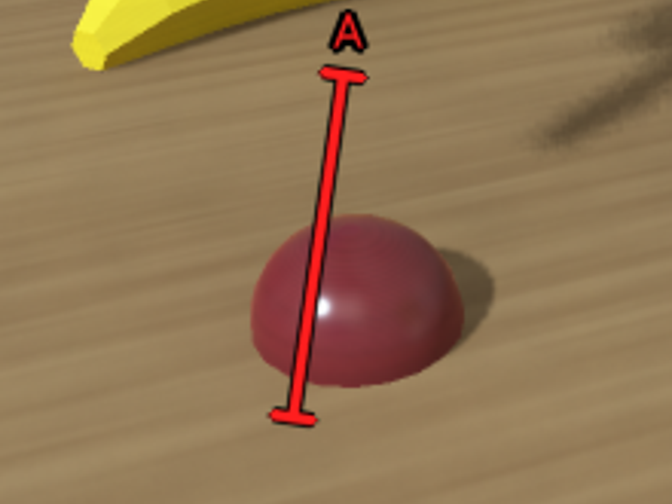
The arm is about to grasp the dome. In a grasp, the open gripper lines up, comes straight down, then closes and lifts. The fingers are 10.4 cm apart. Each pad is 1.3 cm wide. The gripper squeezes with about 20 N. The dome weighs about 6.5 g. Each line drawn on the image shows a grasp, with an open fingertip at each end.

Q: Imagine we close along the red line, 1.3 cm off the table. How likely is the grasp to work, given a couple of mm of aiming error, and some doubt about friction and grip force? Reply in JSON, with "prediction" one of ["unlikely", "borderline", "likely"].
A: {"prediction": "unlikely"}
